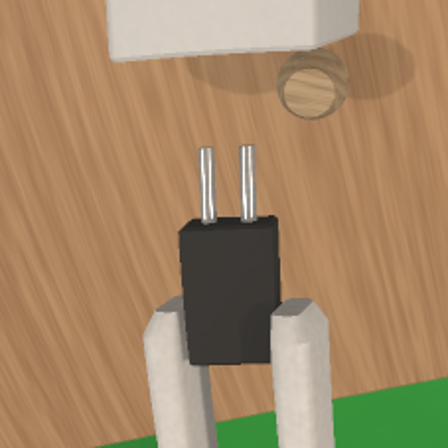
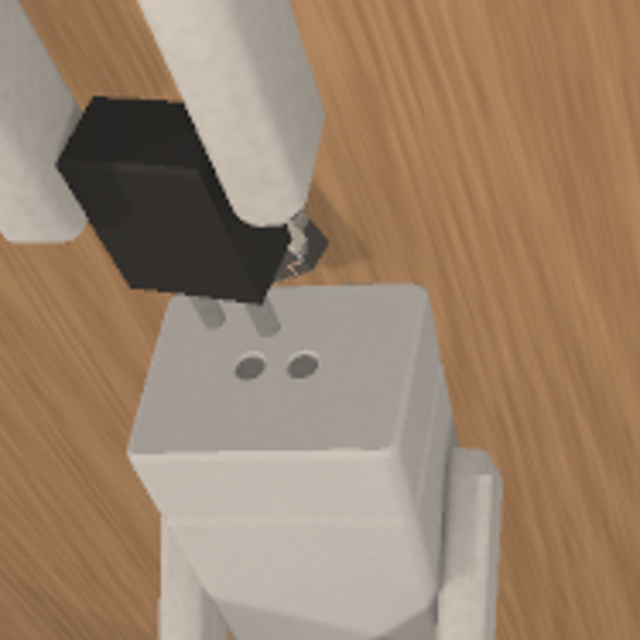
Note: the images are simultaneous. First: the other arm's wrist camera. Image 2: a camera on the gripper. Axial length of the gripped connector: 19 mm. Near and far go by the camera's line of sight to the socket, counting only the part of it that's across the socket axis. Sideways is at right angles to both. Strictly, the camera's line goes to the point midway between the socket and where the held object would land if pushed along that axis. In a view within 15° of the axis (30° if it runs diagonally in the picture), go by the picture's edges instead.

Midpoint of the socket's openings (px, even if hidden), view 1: [238, 44]
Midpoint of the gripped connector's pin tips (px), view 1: [226, 146]
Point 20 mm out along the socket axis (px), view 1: [254, 265]
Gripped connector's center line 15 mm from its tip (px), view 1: [234, 319]
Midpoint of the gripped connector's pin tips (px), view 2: [241, 323]
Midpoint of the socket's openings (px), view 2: [275, 365]
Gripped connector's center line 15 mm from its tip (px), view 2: [164, 173]
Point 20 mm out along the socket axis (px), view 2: [195, 148]
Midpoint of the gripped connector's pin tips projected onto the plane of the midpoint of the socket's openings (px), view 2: [272, 402]
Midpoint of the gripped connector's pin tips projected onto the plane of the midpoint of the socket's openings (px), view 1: [220, 49]
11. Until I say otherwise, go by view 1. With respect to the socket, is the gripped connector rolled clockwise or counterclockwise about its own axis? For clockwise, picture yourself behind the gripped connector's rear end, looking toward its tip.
Clockwise
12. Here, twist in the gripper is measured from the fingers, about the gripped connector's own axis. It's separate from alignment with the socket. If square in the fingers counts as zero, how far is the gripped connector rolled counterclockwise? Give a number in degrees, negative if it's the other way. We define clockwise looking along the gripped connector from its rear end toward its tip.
-12
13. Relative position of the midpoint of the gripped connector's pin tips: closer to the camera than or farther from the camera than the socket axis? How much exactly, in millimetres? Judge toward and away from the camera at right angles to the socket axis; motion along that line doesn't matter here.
Closer, 2.7 mm
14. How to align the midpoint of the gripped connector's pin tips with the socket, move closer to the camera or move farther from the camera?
Farther
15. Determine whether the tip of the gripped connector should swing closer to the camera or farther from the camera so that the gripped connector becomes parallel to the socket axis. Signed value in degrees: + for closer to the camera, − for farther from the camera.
7
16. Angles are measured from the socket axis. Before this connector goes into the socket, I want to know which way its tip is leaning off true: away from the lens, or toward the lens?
Away from the lens
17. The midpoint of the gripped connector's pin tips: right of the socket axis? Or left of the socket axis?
Left
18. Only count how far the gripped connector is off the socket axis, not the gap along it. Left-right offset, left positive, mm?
1.5 mm
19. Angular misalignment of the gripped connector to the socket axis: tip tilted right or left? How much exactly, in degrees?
Right, 3 degrees
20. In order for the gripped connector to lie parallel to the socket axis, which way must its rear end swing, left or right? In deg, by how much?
Right, 3 degrees
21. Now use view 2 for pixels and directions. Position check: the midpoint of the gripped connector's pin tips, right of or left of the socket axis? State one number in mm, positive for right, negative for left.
-1.0
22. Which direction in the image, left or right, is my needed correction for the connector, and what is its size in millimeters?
Right, 1.0 mm
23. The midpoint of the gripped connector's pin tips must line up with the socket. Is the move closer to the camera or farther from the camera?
Farther
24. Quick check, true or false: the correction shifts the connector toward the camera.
False
